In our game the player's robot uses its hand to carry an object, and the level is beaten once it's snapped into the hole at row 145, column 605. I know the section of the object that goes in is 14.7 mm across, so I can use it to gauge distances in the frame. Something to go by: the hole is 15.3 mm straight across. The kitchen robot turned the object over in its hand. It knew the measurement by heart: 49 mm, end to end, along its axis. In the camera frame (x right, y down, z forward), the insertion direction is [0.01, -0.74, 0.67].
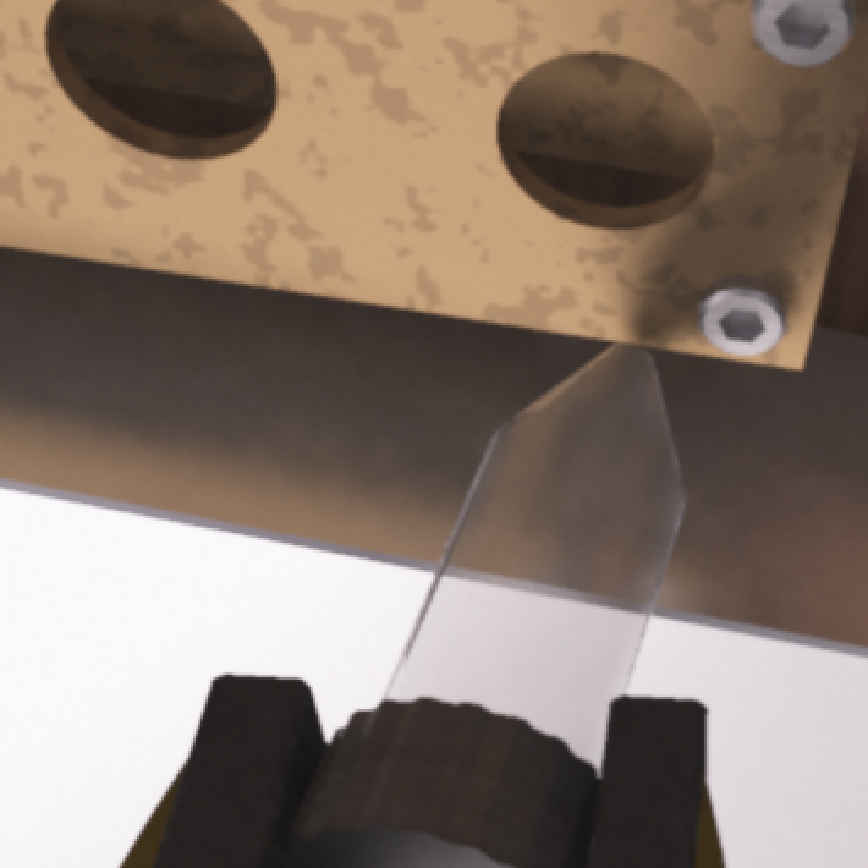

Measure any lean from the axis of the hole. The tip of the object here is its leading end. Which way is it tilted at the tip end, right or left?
right

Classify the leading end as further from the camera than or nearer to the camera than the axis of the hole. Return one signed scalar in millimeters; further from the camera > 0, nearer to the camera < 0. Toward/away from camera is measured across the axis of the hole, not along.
+18.1

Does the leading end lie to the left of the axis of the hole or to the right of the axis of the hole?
right
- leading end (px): (630, 360)
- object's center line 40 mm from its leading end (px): (474, 787)
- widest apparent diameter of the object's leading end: 48 px
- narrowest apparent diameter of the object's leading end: 33 px
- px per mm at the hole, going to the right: 14.4
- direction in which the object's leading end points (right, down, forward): [0.15, -0.72, 0.68]
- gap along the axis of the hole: 2.2 mm
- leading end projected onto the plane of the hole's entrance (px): (633, 340)
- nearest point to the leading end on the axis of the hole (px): (602, 164)
